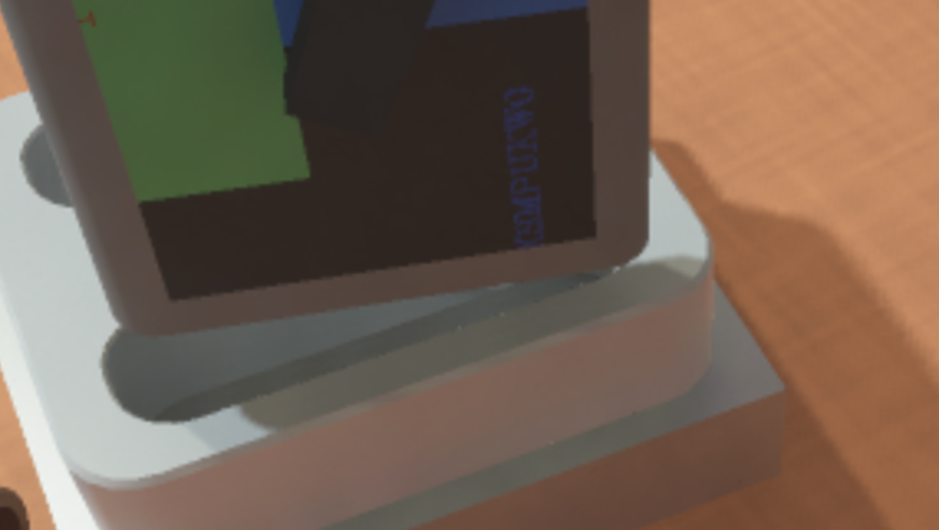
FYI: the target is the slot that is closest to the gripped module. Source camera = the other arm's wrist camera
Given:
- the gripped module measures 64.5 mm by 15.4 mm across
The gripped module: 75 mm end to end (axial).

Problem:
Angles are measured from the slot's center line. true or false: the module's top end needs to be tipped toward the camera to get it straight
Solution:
true

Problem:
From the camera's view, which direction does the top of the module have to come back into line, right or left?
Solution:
Left

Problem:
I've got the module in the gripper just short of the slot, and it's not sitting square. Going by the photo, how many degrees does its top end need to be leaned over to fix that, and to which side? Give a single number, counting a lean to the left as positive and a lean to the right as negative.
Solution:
2°

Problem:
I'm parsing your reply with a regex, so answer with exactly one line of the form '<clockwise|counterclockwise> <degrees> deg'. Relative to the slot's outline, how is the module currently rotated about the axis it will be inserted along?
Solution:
clockwise 12 deg

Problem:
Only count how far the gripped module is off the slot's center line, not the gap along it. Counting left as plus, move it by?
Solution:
2.2 mm

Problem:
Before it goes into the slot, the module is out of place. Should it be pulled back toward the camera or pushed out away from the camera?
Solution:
Pushed out

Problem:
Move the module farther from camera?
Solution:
Yes
